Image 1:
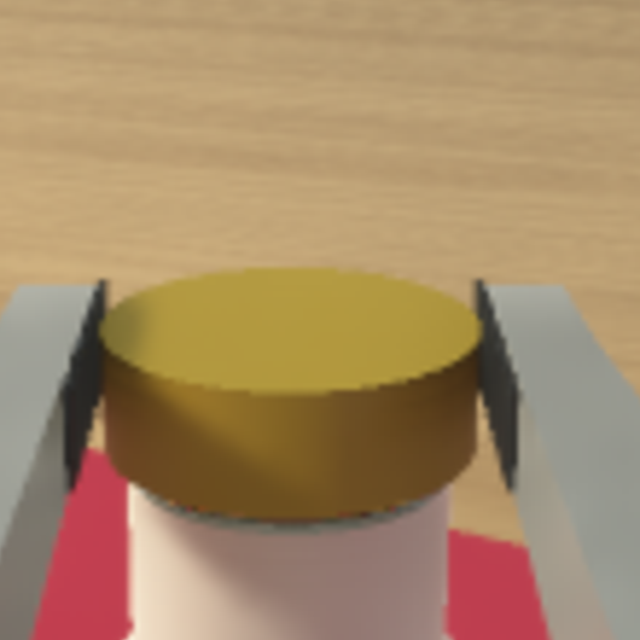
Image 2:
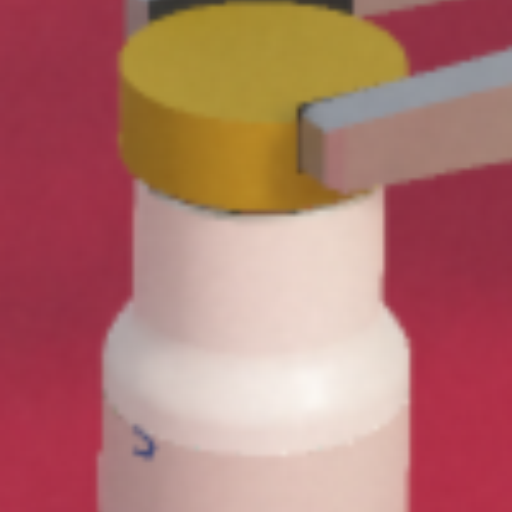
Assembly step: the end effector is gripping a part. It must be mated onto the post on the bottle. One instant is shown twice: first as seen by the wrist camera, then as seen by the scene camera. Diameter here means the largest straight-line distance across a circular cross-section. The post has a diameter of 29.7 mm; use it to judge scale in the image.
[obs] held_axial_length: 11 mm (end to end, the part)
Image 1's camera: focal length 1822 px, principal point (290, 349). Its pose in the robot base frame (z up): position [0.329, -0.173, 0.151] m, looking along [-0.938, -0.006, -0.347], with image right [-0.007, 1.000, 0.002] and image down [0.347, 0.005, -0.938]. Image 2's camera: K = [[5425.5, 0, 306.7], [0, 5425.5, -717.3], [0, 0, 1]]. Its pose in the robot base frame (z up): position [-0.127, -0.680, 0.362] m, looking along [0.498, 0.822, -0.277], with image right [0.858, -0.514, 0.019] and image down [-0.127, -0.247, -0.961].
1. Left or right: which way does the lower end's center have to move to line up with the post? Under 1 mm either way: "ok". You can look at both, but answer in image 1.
ok
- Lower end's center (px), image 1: (290, 442)
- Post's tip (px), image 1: (289, 457)
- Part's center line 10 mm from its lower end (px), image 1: (290, 339)
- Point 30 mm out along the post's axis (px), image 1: (290, 138)
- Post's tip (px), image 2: (260, 163)
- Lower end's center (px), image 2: (261, 149)
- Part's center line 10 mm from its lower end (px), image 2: (262, 72)
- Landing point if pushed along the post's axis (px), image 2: (261, 162)
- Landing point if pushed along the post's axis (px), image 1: (290, 458)
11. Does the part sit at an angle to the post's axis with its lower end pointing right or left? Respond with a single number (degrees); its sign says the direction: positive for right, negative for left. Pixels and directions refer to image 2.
0
